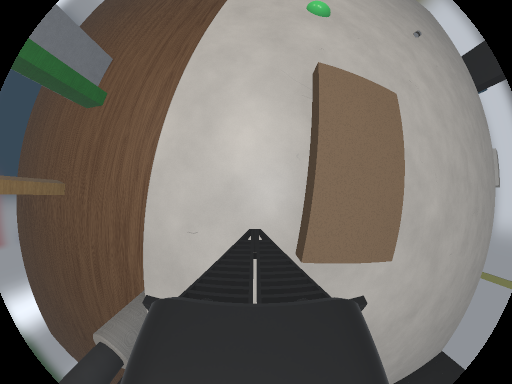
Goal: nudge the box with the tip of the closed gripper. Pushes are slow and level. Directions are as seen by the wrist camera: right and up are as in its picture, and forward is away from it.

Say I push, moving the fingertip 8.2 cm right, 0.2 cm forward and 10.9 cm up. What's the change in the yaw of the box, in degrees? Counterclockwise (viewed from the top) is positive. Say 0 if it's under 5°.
-17
